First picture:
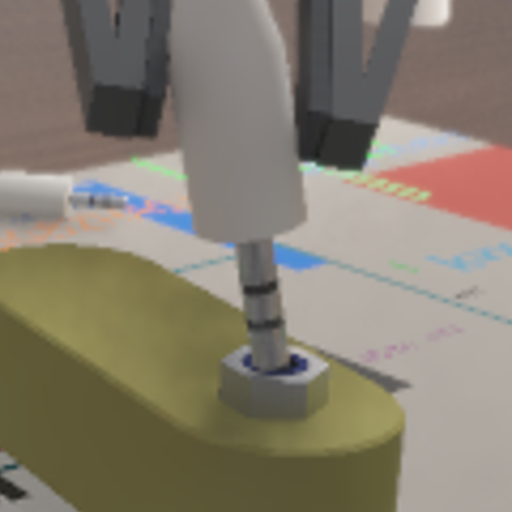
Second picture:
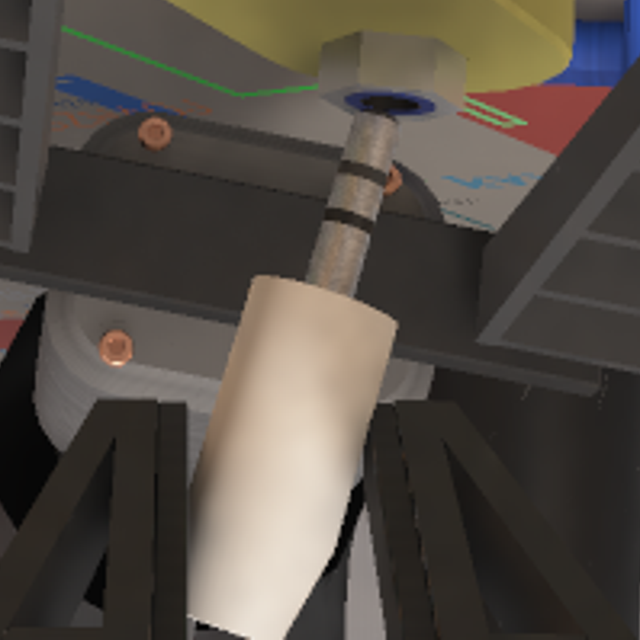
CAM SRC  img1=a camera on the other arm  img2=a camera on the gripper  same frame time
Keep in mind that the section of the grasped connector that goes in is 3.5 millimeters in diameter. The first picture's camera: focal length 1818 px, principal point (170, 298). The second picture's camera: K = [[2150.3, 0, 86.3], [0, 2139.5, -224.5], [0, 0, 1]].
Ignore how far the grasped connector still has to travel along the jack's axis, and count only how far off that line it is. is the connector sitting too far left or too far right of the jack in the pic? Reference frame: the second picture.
too far left
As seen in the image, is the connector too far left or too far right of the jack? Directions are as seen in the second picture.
Too far left
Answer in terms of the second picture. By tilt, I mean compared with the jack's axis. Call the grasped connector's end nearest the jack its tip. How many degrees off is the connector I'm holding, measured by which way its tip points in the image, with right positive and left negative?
12°
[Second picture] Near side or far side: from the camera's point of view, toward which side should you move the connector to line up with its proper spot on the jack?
Near side
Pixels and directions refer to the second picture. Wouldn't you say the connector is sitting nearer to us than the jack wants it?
No
